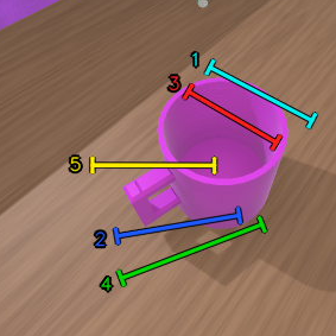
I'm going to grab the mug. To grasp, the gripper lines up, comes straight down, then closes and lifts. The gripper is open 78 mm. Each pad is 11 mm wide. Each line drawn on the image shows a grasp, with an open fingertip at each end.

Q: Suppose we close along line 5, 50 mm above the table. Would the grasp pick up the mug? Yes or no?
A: Yes
